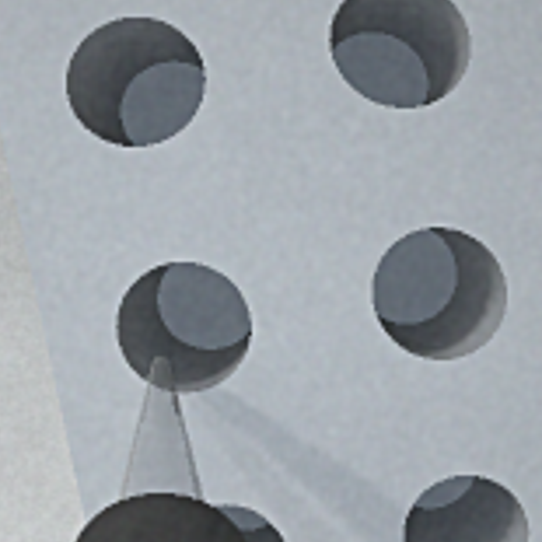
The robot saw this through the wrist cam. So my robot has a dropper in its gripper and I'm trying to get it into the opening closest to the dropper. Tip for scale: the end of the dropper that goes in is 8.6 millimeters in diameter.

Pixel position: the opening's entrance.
(183, 327)

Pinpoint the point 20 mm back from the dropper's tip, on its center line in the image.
(160, 457)

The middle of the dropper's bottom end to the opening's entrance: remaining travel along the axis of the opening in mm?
Unclear when looking along the axis: about 0 to 7 mm. A side view would help.

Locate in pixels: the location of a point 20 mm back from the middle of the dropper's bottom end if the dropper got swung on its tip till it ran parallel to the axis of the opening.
(133, 397)

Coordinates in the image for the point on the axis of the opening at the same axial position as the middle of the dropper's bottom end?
(181, 329)

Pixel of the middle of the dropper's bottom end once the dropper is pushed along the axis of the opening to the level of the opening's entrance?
(162, 361)

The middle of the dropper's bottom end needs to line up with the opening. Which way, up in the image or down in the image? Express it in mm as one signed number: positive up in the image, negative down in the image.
3.6

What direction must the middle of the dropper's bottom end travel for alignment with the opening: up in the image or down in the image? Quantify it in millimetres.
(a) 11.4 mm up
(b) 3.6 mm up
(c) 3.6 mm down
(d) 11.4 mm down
b

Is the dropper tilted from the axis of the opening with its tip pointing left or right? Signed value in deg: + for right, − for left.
-6

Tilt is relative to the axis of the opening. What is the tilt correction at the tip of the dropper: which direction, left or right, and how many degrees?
Right, 6°

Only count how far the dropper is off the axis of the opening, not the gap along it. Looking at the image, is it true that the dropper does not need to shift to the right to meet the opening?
No

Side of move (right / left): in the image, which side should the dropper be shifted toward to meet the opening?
Right

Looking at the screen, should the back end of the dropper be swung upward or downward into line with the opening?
upward

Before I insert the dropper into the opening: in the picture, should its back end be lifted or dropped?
Lifted
